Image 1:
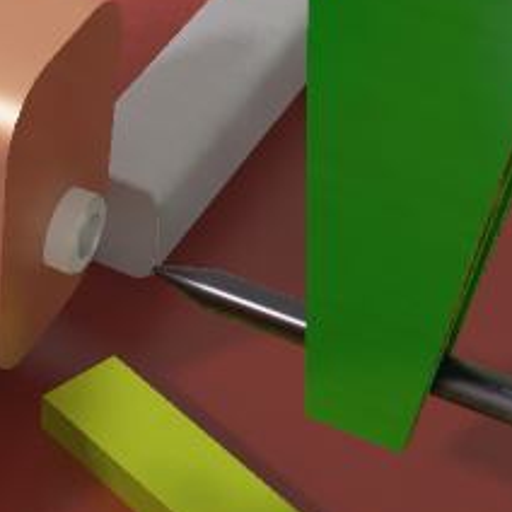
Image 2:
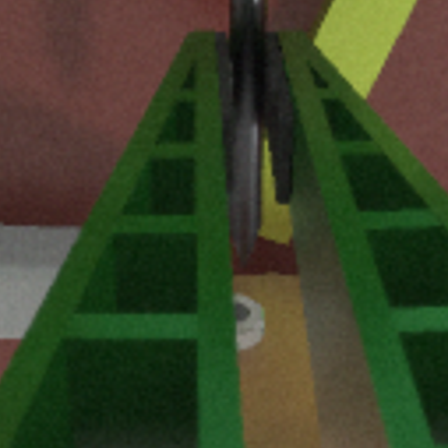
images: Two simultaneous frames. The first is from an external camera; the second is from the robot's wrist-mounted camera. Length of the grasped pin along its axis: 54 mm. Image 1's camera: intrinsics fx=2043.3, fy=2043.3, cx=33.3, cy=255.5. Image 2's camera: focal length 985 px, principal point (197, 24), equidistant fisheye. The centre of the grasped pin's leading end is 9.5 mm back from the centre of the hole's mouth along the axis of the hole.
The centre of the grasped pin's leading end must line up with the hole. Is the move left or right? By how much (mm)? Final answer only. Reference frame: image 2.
left, 2 mm

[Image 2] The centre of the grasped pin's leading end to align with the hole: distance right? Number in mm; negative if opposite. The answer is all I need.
-2

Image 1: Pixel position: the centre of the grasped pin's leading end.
(153, 267)

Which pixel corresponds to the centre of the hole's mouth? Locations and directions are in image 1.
(88, 236)

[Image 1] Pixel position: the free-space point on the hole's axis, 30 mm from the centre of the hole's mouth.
(316, 321)

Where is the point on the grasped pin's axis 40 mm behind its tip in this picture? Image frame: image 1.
(470, 386)

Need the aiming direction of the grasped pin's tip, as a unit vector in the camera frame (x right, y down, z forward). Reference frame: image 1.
[-0.89, -0.34, 0.31]

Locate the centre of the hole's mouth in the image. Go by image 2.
(231, 312)

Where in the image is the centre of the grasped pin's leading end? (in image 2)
(244, 265)

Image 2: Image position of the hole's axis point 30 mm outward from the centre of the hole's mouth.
(233, 144)

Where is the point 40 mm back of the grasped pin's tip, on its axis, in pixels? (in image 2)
(248, 17)

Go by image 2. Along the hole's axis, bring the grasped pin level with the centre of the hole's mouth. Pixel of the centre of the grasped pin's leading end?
(243, 314)

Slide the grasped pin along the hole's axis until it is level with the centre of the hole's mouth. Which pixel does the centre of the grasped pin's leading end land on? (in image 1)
(82, 241)
